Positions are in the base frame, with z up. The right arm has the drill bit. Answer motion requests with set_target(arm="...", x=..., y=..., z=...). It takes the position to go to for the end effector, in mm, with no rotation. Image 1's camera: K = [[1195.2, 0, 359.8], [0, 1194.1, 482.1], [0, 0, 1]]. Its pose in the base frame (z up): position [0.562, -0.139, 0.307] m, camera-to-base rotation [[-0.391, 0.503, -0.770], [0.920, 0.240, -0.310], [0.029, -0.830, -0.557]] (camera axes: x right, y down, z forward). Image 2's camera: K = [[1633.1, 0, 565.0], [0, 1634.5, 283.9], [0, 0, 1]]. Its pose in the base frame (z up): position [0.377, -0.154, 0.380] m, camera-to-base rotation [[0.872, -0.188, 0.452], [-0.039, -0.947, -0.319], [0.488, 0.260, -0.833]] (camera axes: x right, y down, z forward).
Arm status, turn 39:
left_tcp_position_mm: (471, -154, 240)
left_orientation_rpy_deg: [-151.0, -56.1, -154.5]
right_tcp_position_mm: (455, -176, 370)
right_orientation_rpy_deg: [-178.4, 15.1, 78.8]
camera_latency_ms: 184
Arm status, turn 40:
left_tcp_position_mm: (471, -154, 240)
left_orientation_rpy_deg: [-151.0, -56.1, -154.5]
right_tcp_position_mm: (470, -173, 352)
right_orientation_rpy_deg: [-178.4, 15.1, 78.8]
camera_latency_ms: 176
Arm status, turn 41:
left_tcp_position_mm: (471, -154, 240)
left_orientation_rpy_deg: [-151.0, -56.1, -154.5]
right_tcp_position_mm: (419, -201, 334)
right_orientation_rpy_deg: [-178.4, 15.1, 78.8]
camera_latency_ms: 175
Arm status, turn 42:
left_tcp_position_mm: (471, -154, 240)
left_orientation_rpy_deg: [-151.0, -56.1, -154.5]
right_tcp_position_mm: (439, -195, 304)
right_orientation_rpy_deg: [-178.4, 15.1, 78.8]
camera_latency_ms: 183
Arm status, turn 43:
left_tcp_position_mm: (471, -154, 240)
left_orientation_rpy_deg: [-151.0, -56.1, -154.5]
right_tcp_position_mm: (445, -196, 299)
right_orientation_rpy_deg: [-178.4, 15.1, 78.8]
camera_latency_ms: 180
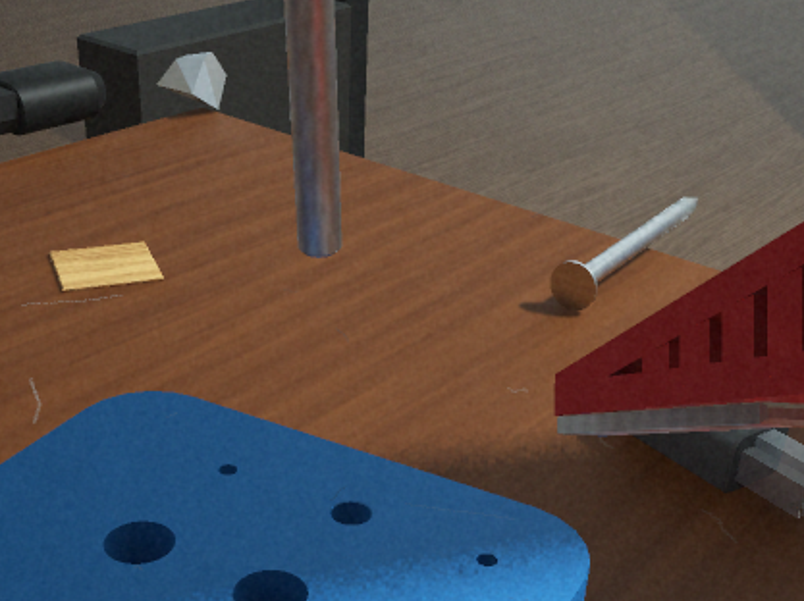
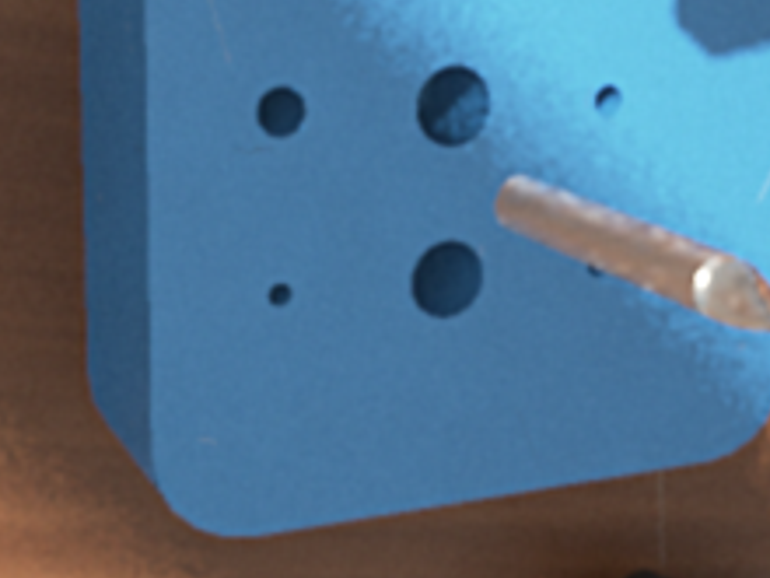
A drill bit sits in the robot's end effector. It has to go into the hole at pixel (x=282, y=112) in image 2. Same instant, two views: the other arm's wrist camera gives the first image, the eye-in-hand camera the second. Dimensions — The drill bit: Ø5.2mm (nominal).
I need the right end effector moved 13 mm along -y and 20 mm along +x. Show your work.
Now at (445, -196, 299)
Move by (20, -13, 0)
x: 445 + 20 = 465
y: -196 - 13 = -209
z: 299 + 0 = 299
Answer: set_target(arm="right", x=465, y=-209, z=299)
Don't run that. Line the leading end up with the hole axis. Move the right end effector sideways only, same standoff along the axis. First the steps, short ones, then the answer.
Now at (445, -196, 299)
Move by (-7, 2, 0)
x: 445 - 7 = 438
y: -196 + 2 = -194
z: 299 + 0 = 299
Answer: set_target(arm="right", x=438, y=-194, z=299)
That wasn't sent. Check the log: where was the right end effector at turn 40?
(470, -173, 352)
